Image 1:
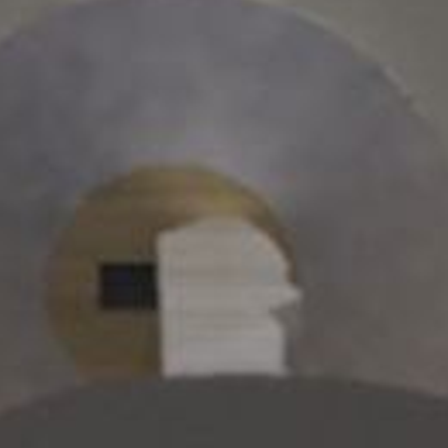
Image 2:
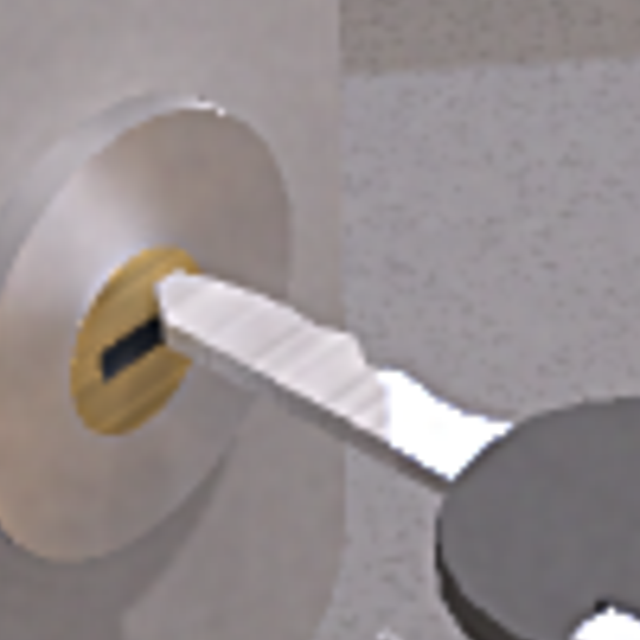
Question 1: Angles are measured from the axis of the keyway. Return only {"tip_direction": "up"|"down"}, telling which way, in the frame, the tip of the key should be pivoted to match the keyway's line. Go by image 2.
{"tip_direction": "down"}
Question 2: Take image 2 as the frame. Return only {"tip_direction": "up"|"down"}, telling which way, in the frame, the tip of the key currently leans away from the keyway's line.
{"tip_direction": "up"}
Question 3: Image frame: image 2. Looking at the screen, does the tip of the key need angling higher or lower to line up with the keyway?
Lower
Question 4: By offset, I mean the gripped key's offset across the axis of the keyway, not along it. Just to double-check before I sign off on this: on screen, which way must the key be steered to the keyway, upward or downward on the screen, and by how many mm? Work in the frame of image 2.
Downward, 4 mm
